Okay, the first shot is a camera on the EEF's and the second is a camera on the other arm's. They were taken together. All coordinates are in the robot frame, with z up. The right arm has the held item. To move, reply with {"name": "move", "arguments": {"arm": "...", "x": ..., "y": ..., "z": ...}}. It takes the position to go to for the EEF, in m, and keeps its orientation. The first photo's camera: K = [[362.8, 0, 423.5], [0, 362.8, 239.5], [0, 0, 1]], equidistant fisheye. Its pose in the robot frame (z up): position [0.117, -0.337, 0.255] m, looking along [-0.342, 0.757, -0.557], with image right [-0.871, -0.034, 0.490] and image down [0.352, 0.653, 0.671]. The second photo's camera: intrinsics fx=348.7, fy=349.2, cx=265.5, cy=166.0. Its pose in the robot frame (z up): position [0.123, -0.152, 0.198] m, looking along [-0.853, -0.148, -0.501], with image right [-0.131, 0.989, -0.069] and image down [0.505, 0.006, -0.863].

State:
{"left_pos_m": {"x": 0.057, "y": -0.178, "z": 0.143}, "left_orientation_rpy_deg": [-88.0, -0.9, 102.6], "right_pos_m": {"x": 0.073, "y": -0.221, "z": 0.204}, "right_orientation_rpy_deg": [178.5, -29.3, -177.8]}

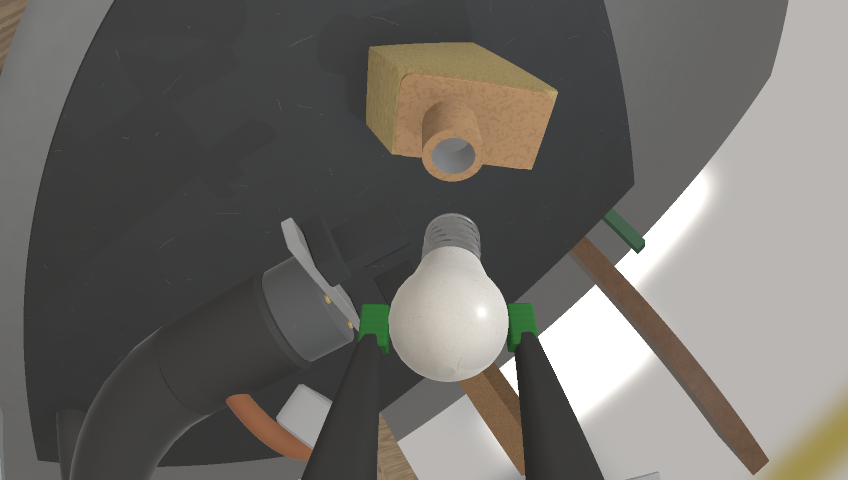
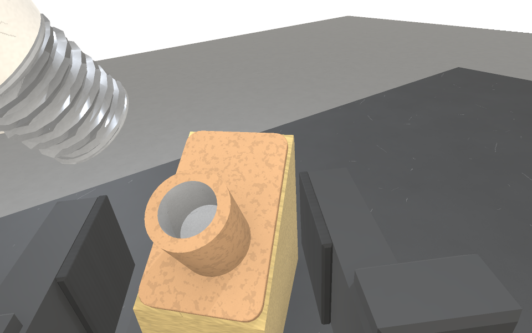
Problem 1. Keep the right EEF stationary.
{"name": "move", "arguments": {"arm": "right", "x": 0.073, "y": -0.221, "z": 0.204}}
